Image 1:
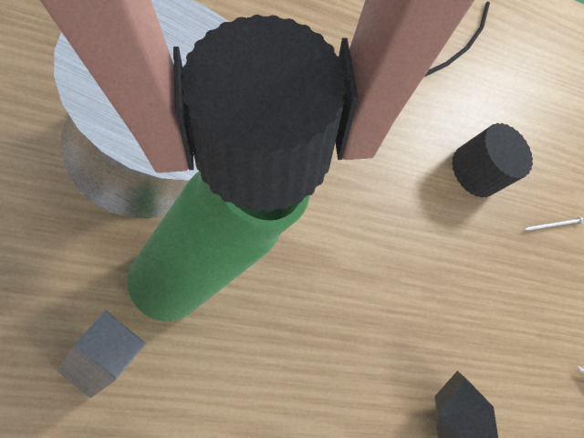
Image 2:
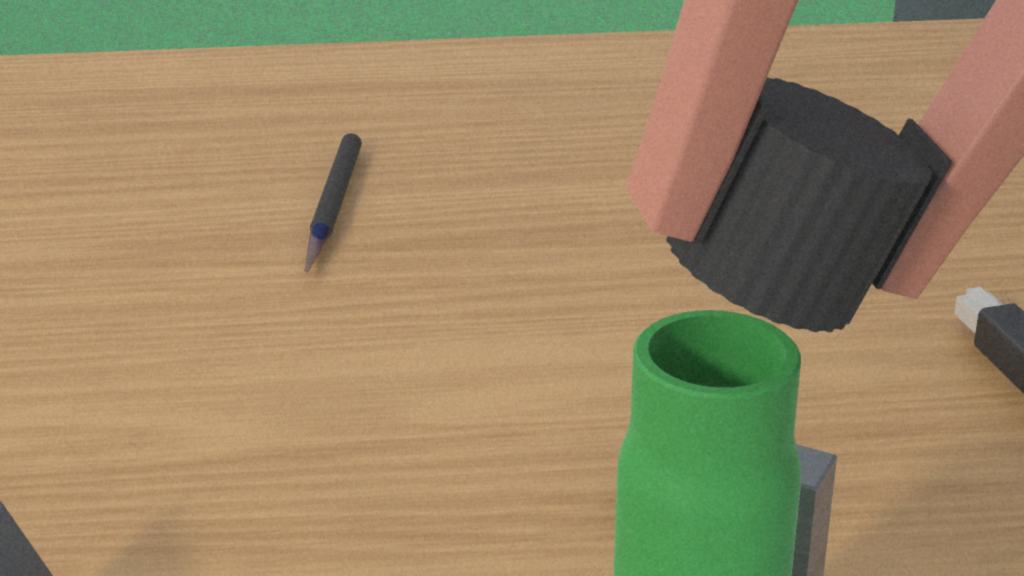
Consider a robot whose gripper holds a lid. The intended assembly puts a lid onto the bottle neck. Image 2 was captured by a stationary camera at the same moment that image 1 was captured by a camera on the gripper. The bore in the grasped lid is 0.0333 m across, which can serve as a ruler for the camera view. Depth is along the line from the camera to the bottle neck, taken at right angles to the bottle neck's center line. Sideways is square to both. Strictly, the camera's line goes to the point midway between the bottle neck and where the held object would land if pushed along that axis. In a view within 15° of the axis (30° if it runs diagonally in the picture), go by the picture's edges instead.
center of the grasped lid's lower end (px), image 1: [263, 149]
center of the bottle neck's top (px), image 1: [263, 179]
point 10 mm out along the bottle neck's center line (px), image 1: [277, 165]
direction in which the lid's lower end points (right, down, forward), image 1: [-0.05, 0.40, 0.92]
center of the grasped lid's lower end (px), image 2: [759, 273]
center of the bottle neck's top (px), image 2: [716, 350]
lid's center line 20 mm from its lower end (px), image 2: [807, 180]
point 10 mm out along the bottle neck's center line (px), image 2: [720, 304]
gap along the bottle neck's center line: 16.3 mm
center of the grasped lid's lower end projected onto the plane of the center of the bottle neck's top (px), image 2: [752, 349]
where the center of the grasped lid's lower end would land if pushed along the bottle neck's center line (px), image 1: [242, 173]
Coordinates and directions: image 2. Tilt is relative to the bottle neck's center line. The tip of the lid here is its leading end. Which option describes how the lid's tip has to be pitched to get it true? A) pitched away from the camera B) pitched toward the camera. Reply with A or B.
A
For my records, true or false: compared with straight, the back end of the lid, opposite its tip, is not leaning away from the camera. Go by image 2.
False
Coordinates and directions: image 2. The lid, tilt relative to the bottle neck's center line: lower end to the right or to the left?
left
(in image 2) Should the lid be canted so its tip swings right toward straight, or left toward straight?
Right
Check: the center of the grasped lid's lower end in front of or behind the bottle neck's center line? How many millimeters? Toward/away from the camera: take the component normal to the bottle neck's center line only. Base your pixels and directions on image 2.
behind, 1.4 mm
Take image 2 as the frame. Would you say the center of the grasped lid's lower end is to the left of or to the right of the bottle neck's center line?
right
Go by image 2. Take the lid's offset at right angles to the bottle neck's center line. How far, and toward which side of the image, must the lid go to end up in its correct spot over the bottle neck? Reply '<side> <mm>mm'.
left 6.6mm
